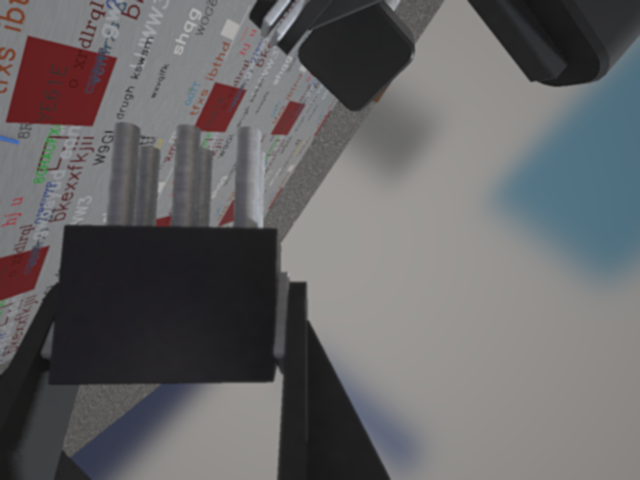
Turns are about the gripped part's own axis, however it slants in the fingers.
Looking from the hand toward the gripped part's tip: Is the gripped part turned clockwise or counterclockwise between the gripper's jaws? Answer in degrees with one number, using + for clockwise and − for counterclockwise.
4
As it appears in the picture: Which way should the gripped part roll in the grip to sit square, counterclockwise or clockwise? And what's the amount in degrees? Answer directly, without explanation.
4° counterclockwise
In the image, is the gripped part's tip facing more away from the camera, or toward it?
Away
